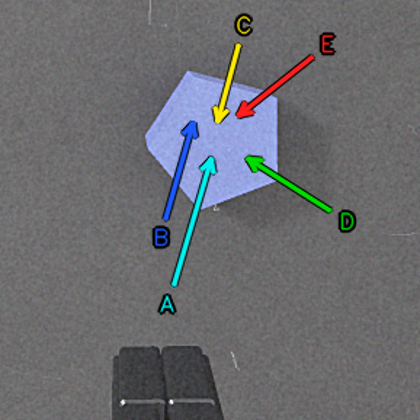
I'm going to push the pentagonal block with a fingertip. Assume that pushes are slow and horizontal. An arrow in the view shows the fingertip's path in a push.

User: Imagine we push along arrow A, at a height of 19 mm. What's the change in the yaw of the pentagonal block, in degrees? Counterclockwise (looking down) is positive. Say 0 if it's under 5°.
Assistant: 0

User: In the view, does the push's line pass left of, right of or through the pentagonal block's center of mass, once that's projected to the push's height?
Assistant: Through it

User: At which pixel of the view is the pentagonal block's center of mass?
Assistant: [214, 137]

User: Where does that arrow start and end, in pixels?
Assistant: From [174, 284] to [211, 159]
